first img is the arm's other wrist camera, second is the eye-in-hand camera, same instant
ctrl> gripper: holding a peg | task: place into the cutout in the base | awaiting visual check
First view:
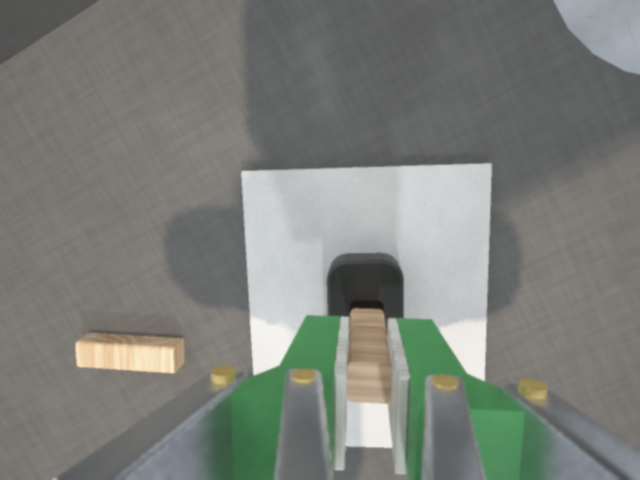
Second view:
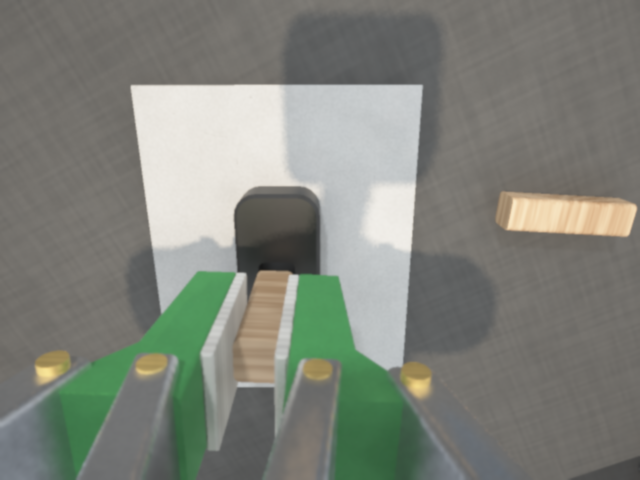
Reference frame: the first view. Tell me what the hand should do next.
It's lined up and straight, so slide it straight in.
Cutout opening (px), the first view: [366, 316]
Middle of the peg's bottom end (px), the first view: [366, 324]
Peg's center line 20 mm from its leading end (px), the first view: [367, 351]
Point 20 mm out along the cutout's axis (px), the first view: [368, 340]
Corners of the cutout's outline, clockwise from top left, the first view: [349, 300], [383, 300], [384, 332], [350, 332]
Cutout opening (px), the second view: [277, 279]
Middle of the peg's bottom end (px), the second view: [275, 287]
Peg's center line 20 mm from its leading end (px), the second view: [267, 321]
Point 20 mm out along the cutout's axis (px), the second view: [269, 311]
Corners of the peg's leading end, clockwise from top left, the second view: [257, 270], [293, 271], [292, 304], [257, 303]
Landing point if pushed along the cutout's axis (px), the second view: [277, 278]
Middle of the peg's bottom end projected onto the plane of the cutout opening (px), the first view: [366, 317]
